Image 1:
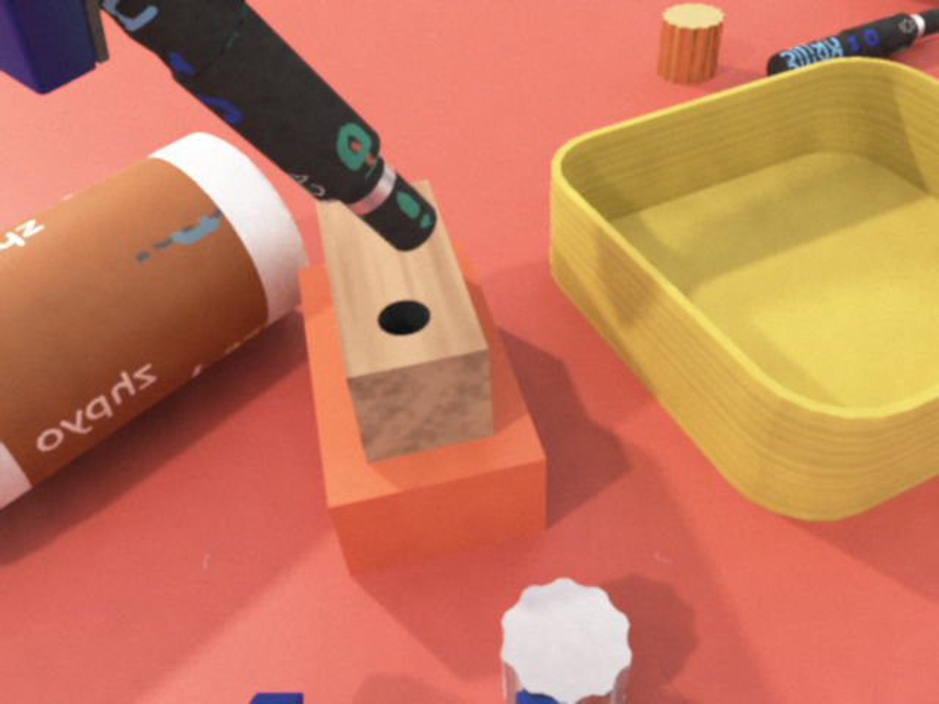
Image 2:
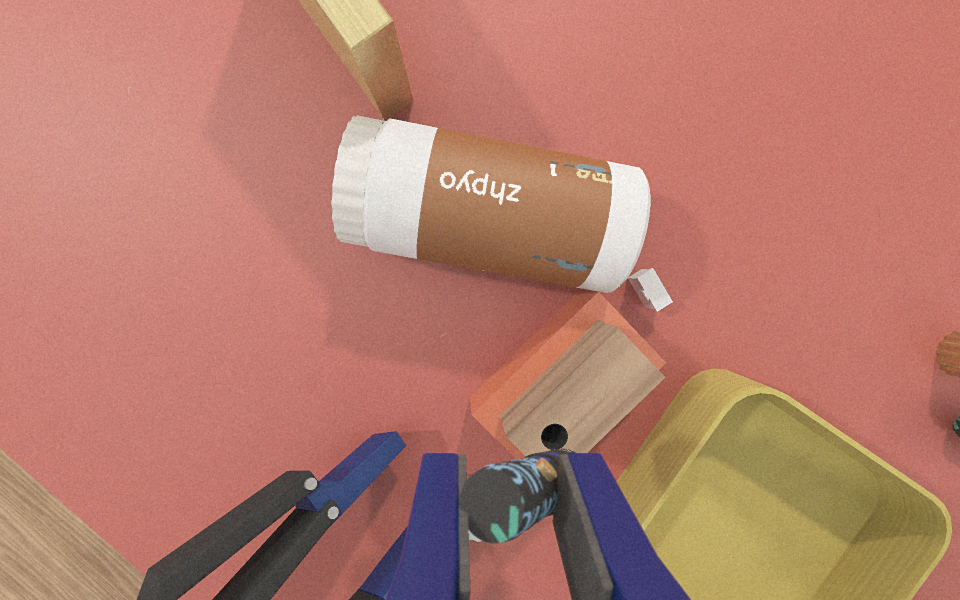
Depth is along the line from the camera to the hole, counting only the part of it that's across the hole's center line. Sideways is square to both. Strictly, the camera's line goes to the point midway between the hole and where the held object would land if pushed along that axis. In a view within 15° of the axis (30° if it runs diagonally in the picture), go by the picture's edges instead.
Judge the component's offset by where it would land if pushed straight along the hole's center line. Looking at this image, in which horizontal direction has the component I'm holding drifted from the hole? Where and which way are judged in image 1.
To the right.

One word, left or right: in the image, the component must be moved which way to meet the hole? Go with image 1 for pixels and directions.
left

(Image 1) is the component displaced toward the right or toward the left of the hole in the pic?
toward the right

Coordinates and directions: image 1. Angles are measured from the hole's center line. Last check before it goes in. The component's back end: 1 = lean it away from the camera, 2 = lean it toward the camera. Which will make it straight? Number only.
1

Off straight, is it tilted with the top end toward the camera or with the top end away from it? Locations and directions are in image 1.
Top toward

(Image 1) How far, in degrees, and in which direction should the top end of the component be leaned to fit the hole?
32° to the right

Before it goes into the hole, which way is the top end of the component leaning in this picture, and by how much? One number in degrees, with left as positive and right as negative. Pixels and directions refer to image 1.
32°
